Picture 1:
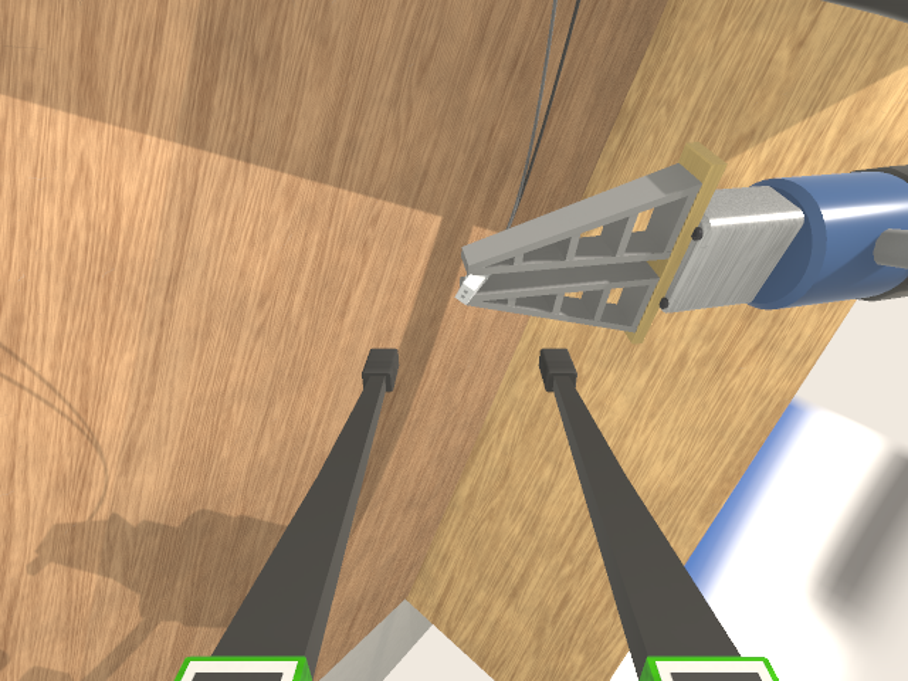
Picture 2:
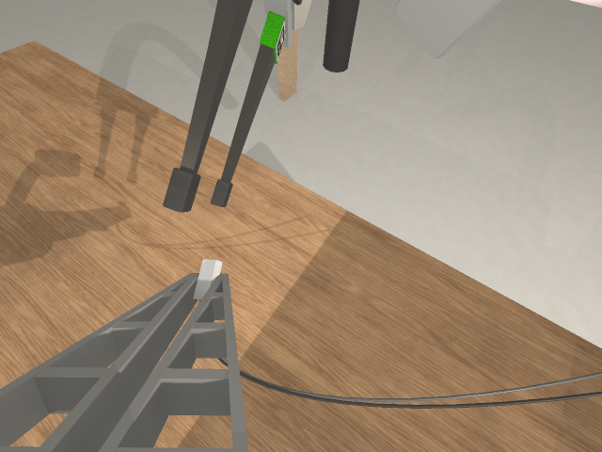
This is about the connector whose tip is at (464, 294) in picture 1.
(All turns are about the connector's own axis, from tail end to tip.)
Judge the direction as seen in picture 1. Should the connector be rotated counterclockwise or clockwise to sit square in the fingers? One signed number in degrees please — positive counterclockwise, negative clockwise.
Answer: 20
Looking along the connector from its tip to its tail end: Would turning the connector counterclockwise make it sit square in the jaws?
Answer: yes
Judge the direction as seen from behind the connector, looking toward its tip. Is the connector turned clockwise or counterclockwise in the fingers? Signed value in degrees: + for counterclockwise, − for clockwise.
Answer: 20
